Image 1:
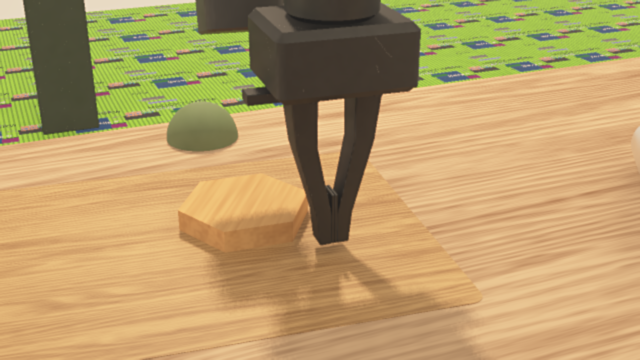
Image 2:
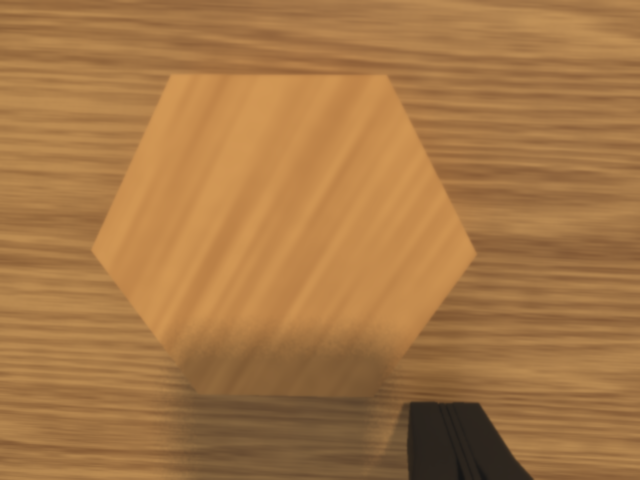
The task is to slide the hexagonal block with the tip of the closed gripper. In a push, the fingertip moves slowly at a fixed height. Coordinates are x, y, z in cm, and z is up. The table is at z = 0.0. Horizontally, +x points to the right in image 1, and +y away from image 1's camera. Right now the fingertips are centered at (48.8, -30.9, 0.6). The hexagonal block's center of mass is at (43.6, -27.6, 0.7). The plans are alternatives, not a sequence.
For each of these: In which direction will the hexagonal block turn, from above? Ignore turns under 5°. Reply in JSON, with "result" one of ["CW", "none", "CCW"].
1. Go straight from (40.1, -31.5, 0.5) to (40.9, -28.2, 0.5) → {"result": "CW"}
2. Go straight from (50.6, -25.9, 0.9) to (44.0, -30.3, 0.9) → {"result": "CW"}
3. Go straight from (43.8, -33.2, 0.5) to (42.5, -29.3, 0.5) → {"result": "CW"}
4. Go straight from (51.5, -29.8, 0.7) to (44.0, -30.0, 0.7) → {"result": "CW"}
